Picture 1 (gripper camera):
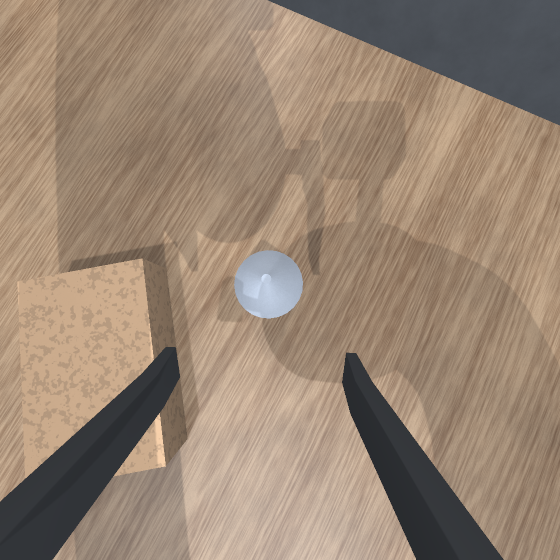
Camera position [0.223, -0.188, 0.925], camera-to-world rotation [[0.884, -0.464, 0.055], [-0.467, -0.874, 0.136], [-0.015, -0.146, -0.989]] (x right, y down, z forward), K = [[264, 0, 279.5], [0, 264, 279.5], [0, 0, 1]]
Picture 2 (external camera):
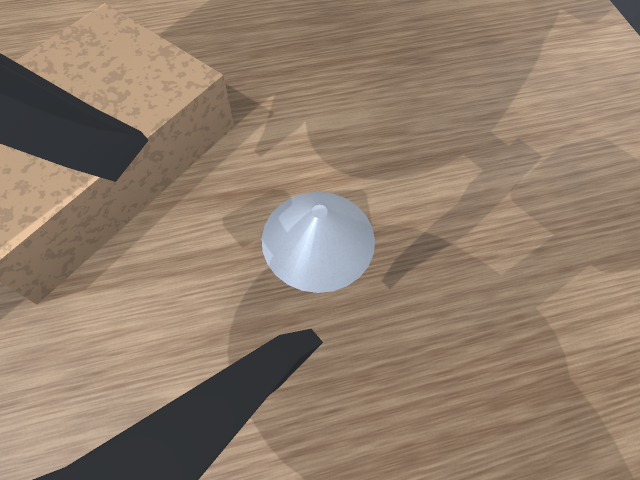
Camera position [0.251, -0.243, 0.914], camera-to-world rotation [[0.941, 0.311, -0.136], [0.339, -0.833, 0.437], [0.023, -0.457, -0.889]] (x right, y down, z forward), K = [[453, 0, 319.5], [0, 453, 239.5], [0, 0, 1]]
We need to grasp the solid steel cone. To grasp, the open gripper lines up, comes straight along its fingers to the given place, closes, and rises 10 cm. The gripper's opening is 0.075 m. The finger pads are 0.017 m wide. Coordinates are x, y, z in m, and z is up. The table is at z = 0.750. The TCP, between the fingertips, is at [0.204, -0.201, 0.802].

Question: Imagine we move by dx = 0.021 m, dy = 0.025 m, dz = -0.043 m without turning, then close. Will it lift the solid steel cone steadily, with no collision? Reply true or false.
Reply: false
